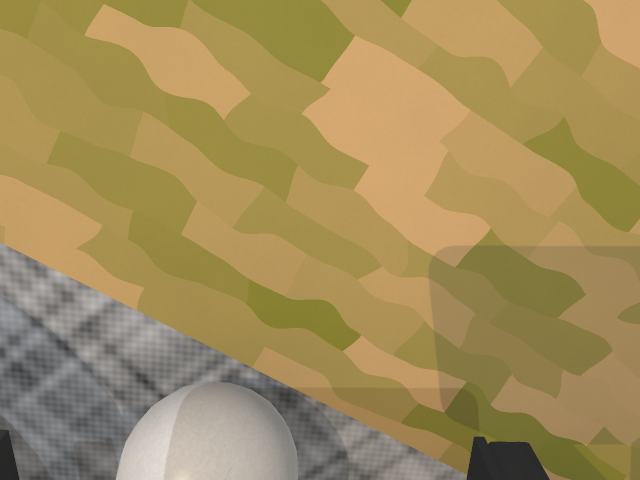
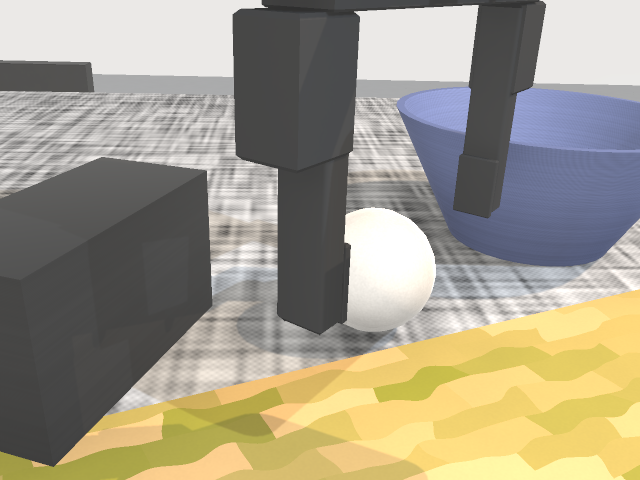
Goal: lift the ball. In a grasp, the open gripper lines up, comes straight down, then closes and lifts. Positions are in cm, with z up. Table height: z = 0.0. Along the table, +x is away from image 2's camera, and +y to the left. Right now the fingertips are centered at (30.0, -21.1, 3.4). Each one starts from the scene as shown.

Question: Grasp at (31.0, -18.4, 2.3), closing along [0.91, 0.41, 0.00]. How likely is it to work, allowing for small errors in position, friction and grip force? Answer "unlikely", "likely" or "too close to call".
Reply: unlikely

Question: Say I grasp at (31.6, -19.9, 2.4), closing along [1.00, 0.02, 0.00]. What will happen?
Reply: It's held firmly, and lifts cleanly.

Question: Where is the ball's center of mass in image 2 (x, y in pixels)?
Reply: (373, 269)

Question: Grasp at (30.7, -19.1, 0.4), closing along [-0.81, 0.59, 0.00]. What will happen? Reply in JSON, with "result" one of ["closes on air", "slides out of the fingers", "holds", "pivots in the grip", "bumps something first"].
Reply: {"result": "holds"}
